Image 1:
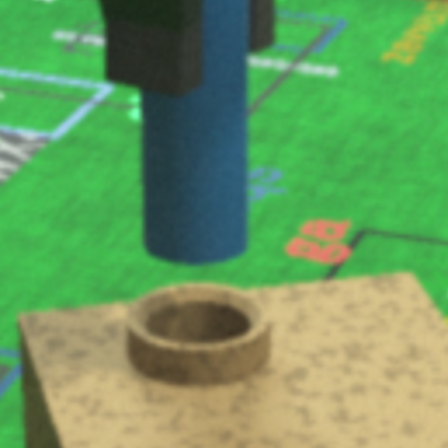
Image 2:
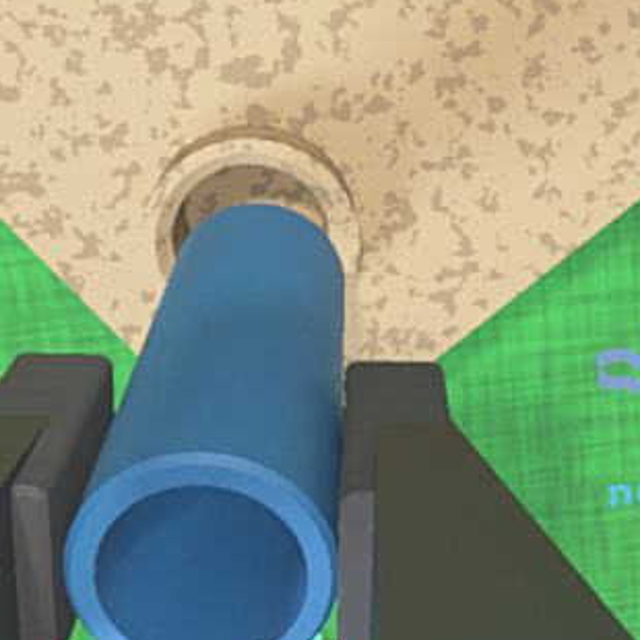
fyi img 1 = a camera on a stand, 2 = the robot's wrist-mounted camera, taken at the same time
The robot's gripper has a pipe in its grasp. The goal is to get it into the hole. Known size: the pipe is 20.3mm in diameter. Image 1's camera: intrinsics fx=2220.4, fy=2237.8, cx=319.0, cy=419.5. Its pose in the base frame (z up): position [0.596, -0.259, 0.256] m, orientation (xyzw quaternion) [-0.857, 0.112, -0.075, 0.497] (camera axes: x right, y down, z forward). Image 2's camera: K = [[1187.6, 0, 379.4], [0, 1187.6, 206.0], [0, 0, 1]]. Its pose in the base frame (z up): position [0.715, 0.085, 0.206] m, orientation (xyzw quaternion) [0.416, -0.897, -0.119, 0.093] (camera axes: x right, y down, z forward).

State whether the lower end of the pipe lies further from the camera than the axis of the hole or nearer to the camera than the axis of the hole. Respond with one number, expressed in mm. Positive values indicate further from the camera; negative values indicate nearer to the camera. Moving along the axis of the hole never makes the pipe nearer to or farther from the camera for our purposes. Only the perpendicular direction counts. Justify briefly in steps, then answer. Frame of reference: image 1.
Image 1: tip at (196, 245), hole at (198, 315)
Image 2: tip at (259, 284), hole at (250, 244)
Let g be the gap along the axis, d the offset away from image 1's camera, and s the offset to the right in image 1
s ≈ -0.3 mm
In image 1 it looks 13.5 mm out along the axis: 0.89 g + 0.45 d = 13.5
In image 2 it looks 1.5 mm across the axis (right is positive): -0.82 d - 0.57 s = 1.5
Solving: g = 16.0 mm, d = -1.6 mm
Answer: -1.6
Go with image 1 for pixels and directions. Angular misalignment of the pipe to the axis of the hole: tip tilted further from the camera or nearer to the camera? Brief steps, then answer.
If it were straight, the pipe would be seen about 65° from end-on
It's seen about 68° from end-on
Its rear end leans 68 - 65 = 3° further from the camera, so its tip points nearer to the camera
Answer: nearer
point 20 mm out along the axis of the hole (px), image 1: (197, 222)
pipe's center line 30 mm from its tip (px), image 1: (193, 94)
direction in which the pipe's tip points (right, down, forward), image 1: [-0.01, 0.90, 0.45]
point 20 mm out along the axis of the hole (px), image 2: (244, 300)
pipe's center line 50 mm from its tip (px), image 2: (211, 526)
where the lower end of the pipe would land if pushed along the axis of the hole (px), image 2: (262, 241)
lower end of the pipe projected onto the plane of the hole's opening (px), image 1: (196, 319)
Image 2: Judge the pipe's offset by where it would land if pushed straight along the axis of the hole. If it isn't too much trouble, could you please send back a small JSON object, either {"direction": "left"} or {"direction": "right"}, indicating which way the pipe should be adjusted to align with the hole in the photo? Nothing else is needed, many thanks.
{"direction": "left"}
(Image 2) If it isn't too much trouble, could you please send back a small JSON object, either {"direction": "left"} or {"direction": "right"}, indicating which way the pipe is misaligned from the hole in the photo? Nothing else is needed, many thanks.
{"direction": "right"}
